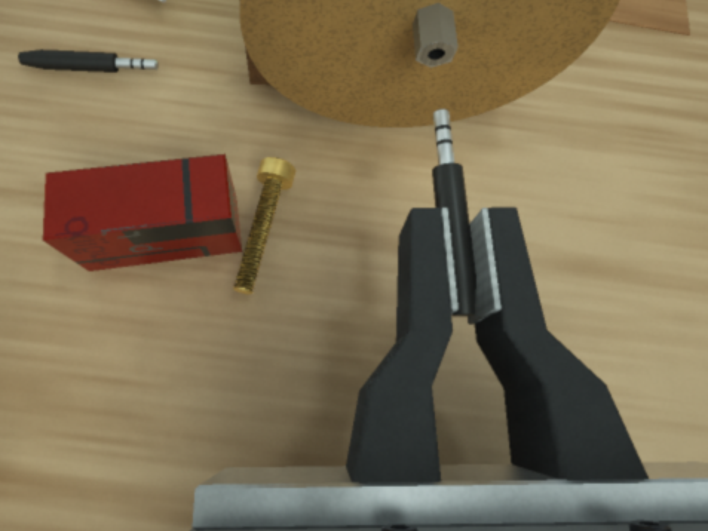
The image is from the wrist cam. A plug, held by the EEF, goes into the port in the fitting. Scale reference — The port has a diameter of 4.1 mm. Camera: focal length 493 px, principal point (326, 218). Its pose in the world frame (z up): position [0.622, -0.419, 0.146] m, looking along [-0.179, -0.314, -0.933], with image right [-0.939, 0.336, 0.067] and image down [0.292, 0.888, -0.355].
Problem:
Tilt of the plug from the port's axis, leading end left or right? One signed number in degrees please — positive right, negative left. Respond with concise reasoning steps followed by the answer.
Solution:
Leading end at (440, 111)
30 mm back along its center line: (455, 241)
If it were straight, that would be at (454, 239)
The difference has a component of 0.3 px right
At about 5.09 px/mm, that's 0.3 / 5.09 = 0.1 mm
Its rear end leans asin(0.1 / 30) = 0° that way
Final answer: 0
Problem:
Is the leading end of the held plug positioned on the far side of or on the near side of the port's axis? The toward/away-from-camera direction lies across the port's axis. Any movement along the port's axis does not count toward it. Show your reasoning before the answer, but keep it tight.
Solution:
Leading end at (440, 111), port at (436, 54)
Gap along the axis ≈ 16.4 mm
Pushed straight in, it lands at (434, 51)
Its miss has a component of 2.8 px to the near side
Scale that way ≈ 2.74 px/mm
Offset = 2.8 / 2.74 = 1.0 mm
Final answer: Near side
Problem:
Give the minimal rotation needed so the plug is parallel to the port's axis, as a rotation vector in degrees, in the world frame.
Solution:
[2, -1, -1]
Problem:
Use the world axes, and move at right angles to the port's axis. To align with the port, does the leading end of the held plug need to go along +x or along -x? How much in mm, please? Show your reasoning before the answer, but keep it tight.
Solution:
Move right ≈ 0.4 mm, along [-0.89, 0.31, 0.33]
Move to the far side ≈ 1.0 mm, along [-0.32, 0.11, -0.94]
x: 0.4 × -0.89 + 1.0 × -0.32 = -0.7 mm
Final answer: 0.7 mm -x
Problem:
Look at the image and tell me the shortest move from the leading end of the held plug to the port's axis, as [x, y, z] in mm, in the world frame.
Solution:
[-0.7, 0.2, -0.8]
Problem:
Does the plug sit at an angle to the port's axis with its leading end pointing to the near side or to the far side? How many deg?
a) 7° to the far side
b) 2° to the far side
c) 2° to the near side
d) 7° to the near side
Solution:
c
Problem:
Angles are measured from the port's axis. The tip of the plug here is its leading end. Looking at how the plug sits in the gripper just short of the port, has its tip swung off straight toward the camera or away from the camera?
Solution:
Its tip has swung 2° toward the camera.
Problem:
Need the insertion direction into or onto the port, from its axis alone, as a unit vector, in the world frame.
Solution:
[-0.33, -0.95, 0.00]
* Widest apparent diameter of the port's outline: 18 px
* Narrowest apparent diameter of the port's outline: 11 px
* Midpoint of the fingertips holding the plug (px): (453, 223)
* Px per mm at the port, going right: 4.4
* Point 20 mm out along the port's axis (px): (444, 127)
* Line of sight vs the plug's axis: 60°
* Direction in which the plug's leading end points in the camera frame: [-0.02, -0.95, 0.32]
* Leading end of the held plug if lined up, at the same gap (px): (443, 113)
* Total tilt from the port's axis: 2°
